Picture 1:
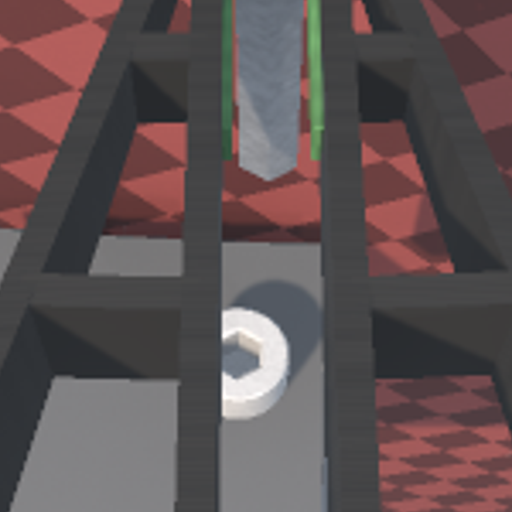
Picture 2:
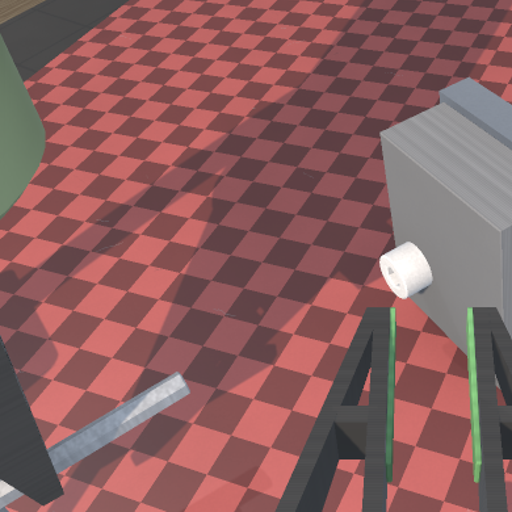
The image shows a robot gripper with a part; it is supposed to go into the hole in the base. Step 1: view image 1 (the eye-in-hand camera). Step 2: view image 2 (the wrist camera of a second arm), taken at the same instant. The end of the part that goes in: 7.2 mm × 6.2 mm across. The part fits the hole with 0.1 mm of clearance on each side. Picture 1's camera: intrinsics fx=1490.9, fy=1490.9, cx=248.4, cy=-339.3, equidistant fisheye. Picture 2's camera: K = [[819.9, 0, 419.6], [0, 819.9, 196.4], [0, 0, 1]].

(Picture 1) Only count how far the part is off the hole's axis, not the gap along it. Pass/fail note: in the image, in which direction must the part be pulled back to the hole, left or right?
Left

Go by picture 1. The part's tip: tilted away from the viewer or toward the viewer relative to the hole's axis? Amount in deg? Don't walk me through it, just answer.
3° toward

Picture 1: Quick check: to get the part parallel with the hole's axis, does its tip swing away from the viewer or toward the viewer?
Away

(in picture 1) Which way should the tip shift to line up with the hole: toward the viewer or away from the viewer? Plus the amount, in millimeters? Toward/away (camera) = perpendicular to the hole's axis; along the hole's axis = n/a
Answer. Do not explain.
0.7 mm away

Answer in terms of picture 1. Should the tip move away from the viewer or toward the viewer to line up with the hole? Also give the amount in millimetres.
0.7 mm away
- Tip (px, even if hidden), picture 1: [268, 154]
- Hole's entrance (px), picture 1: [237, 352]
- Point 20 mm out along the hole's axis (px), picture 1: [236, 304]
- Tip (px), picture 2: [184, 381]
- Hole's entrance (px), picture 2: [392, 277]
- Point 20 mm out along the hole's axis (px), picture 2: [337, 309]
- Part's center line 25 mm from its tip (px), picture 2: [99, 433]
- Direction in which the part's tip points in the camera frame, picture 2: [0.80, -0.46, 0.37]
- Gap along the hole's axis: 67.1 mm
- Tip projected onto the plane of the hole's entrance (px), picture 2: [385, 269]
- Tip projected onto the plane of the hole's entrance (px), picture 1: [263, 357]

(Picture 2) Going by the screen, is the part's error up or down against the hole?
The error is up on the screen.
